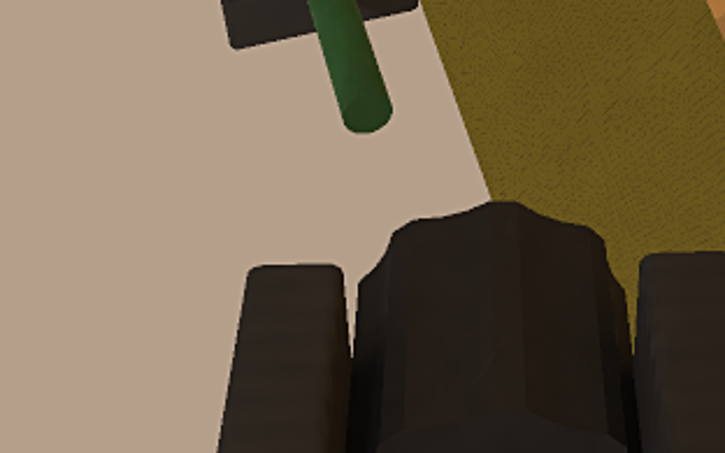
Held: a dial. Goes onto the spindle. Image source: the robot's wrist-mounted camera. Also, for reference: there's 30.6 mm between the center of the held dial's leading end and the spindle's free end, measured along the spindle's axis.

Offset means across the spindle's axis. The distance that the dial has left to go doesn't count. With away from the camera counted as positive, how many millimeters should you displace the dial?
1.7 mm

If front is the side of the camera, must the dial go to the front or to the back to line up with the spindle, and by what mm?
To the back, 1.7 mm.

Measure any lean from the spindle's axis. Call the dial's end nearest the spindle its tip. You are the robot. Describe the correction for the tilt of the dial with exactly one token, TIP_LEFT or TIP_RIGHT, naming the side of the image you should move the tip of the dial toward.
TIP_LEFT

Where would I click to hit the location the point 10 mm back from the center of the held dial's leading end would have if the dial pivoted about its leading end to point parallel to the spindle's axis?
(524, 380)

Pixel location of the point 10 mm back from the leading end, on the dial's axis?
(493, 387)

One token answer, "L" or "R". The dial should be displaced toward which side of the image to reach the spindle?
L

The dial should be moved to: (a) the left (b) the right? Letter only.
a

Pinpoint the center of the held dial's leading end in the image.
(491, 292)

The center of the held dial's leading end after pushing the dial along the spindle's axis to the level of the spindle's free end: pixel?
(413, 84)

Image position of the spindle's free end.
(367, 114)
